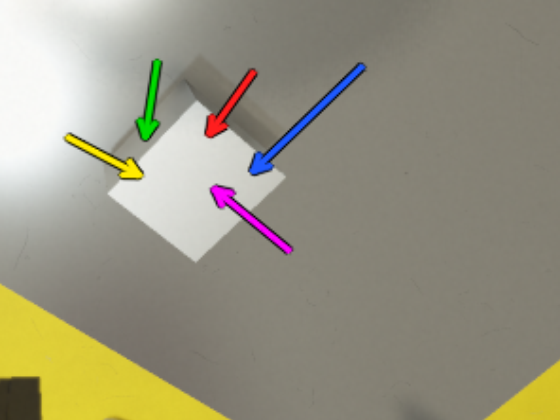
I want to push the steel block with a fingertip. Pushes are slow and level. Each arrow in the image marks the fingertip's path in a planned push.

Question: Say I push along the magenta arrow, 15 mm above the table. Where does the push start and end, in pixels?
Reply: From (288, 249) to (215, 189)

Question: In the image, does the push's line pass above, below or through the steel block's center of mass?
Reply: Through it

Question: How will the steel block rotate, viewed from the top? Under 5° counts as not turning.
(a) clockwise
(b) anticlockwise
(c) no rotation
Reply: c
